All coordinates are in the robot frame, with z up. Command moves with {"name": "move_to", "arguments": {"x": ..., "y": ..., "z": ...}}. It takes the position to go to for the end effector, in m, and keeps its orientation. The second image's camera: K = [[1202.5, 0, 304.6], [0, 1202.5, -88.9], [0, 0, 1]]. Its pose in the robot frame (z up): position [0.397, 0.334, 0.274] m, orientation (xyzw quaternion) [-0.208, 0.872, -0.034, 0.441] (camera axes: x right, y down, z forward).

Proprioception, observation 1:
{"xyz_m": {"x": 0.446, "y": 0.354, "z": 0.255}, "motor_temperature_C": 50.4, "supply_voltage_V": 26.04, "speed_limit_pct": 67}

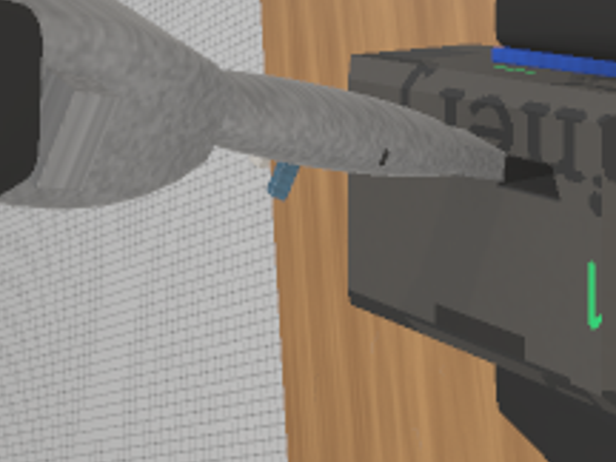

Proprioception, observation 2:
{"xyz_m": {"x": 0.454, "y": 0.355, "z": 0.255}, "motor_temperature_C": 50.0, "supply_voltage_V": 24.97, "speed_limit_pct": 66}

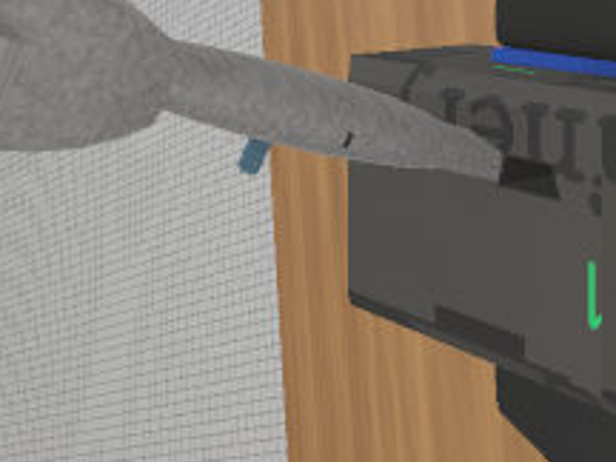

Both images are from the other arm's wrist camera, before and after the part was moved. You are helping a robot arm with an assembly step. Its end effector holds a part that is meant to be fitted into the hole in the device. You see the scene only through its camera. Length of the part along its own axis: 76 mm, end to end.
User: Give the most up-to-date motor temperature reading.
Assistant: 50.0 C
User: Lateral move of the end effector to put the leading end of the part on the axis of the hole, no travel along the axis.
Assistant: {"name": "move_to", "arguments": {"x": 0.450, "y": 0.355, "z": 0.255}}
